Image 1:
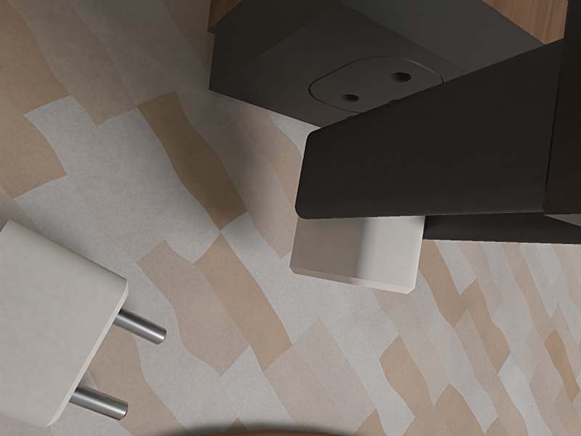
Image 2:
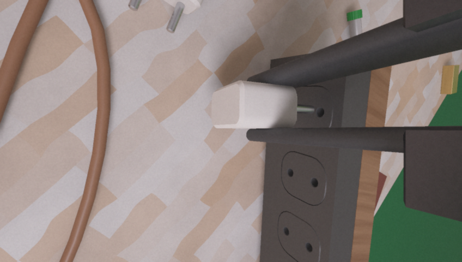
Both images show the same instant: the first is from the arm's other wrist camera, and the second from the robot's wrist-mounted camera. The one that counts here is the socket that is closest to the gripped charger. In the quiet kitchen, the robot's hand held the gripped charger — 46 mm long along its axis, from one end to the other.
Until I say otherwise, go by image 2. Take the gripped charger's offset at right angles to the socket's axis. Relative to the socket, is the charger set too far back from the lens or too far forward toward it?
Too far forward toward the lens, 0.9 mm.
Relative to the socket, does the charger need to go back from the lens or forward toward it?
Back from the lens, 0.9 mm.
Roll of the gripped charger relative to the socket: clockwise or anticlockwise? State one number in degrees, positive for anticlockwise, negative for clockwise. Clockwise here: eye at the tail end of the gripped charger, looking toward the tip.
8
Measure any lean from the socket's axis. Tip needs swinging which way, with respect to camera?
Away from the camera.
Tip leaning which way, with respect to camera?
Toward the camera.
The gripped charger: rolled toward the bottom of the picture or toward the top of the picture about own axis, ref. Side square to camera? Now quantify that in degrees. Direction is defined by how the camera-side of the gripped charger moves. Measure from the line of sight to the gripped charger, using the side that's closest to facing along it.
Up, 6°
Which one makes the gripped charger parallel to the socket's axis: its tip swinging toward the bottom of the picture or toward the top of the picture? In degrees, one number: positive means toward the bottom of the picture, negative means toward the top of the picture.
-3
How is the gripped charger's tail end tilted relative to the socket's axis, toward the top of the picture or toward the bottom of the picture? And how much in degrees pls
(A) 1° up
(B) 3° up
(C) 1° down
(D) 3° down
B
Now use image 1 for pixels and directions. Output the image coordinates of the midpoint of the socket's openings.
(373, 88)
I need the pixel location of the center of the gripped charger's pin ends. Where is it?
(374, 110)
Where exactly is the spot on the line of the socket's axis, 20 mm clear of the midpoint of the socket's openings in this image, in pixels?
(368, 160)
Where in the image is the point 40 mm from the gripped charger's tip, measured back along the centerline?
(349, 259)
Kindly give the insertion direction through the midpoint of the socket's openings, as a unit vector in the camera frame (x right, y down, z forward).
[0.08, -0.99, 0.15]
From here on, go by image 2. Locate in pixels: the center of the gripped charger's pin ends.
(299, 110)
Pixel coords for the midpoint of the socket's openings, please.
(306, 110)
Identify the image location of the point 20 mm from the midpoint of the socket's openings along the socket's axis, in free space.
(279, 111)
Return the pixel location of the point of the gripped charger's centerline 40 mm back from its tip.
(235, 107)
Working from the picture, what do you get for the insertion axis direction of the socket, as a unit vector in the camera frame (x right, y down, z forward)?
[0.85, -0.04, 0.52]
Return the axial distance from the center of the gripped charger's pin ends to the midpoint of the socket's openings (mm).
6.5 mm
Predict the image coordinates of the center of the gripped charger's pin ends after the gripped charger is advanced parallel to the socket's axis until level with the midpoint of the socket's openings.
(307, 110)
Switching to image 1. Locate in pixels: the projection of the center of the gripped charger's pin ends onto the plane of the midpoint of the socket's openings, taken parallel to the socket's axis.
(375, 87)
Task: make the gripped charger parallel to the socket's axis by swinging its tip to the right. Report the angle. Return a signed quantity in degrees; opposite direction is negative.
-5
